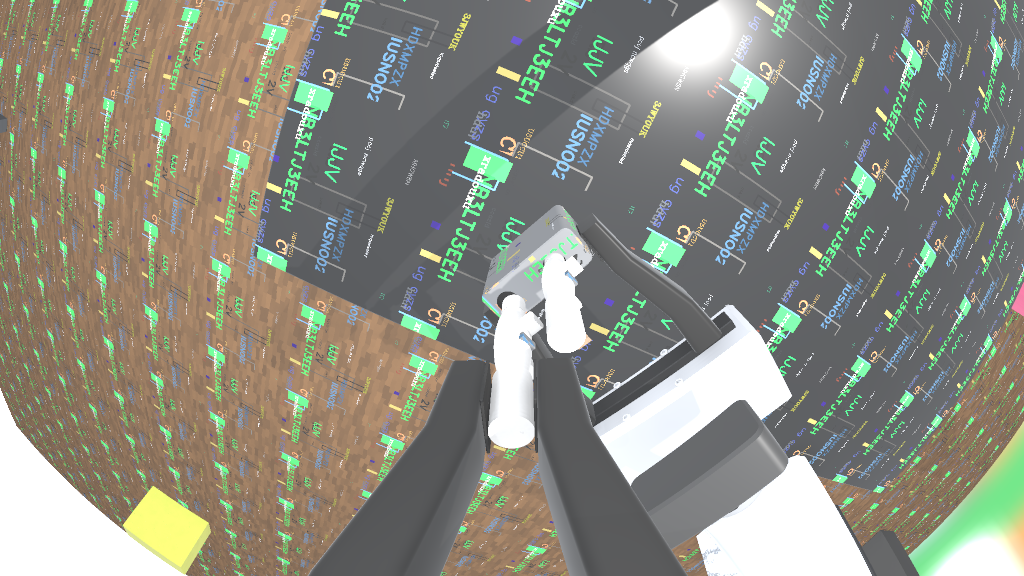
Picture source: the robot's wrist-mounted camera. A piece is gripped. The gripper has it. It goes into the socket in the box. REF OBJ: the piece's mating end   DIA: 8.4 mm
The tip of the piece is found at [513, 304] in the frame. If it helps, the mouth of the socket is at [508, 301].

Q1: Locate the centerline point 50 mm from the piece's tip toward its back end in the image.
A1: [512, 390]
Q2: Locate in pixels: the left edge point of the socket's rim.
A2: [496, 300]
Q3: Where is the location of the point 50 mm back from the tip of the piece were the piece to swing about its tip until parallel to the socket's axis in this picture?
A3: [506, 387]
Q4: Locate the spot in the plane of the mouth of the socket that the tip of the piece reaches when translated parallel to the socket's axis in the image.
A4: [515, 280]
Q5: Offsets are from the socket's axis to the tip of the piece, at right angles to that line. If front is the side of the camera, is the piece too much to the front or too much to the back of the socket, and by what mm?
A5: Too much to the front, 10 mm.
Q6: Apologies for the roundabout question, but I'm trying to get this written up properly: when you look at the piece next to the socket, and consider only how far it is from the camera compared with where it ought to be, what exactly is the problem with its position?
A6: It's too close to the camera
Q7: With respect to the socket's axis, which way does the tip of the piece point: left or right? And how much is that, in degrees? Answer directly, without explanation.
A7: Left, 2°
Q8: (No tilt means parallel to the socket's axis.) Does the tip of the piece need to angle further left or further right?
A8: Further right
